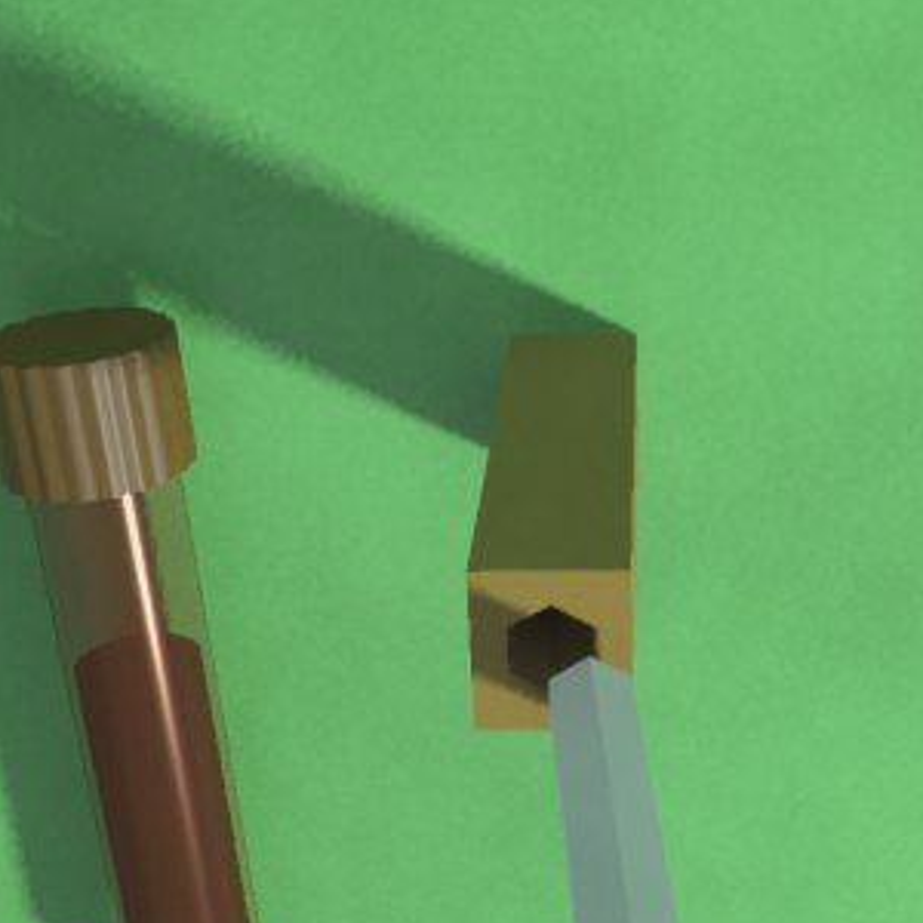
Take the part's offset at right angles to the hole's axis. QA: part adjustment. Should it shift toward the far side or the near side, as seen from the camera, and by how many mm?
Near side, 3 mm
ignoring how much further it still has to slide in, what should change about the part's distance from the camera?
make it closer
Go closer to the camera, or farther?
Closer.
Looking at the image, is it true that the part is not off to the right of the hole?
No
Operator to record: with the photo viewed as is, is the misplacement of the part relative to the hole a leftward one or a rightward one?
Rightward
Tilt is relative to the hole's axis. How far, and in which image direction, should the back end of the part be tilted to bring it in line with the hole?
6° to the left
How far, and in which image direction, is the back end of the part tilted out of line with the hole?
6° to the right
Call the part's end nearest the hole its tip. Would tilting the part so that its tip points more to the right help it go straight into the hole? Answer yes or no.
yes
